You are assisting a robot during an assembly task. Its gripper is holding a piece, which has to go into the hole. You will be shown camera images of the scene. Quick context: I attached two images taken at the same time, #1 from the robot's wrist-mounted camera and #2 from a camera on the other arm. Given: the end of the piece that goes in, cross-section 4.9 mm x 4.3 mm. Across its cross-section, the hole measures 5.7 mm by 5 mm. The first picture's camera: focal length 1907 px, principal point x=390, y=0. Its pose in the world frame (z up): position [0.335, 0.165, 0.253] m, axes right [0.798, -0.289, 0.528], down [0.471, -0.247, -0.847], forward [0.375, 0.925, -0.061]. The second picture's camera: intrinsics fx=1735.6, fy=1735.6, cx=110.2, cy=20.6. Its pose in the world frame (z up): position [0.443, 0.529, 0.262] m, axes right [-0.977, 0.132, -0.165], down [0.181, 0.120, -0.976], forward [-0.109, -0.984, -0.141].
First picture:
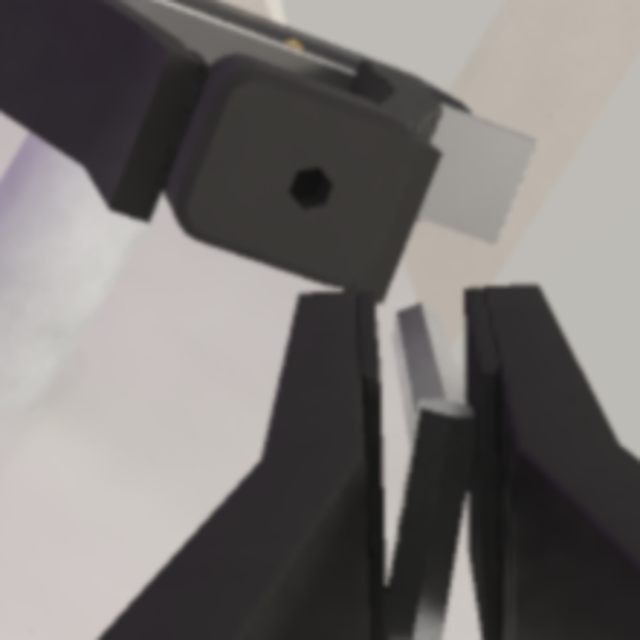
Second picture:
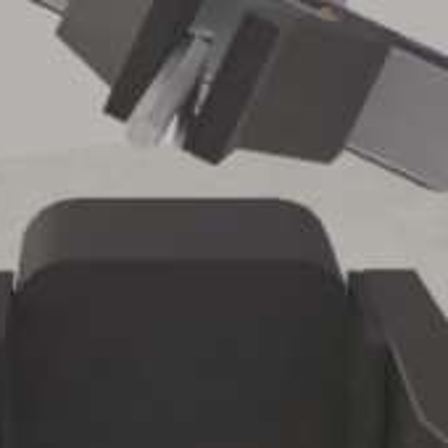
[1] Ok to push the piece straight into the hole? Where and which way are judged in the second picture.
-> No. Swing the piece's back end 11.5° to the left, pivoting on its tip. Twist it 12.0° clockwise, as seen from its back end. Move the piece 1.5 mm toward the viewer. Then push it straight in.
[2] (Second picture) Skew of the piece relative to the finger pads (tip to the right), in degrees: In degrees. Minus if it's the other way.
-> 0.0
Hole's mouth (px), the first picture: x=311, y=188
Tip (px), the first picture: x=416, y=327
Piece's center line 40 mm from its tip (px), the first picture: x=441, y=432
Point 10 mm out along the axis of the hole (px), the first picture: x=325, y=204
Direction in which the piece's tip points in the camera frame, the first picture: [-0.03, -0.02, 1.00]
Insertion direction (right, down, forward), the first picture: [-0.21, -0.10, 0.97]
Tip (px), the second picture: x=142, y=133
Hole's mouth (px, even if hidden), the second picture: x=154, y=317
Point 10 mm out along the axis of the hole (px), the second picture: x=152, y=275
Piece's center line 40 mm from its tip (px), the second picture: x=192, y=52
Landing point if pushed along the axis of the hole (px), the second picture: x=154, y=332
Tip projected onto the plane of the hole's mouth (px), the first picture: x=306, y=199
